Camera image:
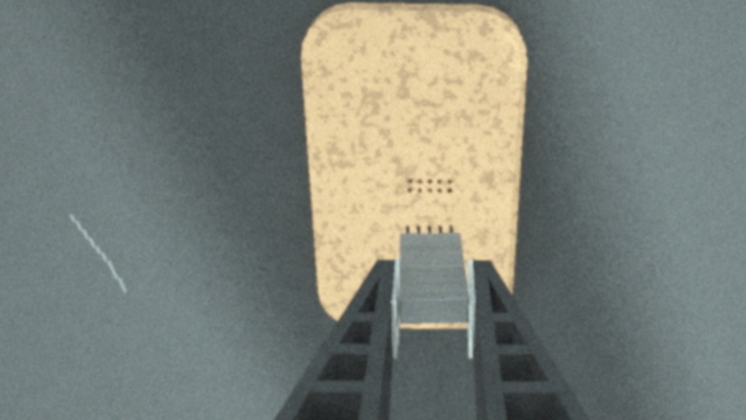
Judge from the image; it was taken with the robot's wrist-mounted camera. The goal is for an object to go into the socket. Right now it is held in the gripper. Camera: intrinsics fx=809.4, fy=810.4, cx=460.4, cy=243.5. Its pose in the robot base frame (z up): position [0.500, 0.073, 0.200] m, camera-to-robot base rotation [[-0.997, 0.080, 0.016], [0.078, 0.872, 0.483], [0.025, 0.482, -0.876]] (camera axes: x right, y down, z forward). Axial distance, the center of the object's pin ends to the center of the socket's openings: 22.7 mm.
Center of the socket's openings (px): (429, 186)
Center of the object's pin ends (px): (429, 231)
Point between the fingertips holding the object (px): (433, 285)
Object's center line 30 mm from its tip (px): (433, 300)
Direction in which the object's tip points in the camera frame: [-0.07, -0.48, 0.87]
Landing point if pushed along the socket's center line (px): (430, 190)

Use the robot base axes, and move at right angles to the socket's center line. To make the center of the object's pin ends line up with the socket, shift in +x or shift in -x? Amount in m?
-x, 0.0001 m

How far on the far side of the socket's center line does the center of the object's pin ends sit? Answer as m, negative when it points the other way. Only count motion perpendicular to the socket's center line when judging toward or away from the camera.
0.0013

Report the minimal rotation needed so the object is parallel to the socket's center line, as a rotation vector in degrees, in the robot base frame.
[0, 2, 0]

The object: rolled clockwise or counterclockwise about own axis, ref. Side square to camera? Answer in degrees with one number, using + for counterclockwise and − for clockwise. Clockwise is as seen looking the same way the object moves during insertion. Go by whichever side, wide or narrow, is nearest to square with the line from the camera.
-4

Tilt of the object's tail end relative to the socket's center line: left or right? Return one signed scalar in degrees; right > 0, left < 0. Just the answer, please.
2

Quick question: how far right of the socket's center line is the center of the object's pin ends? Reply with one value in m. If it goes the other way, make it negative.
0.0001

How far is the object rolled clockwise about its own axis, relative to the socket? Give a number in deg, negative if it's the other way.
0

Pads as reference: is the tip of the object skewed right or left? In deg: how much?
Left, 2 deg

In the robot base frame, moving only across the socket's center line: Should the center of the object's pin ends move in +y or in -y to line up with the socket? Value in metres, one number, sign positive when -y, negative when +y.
0.0013

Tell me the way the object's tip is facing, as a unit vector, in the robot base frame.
[0.04, 0.00, -1.00]
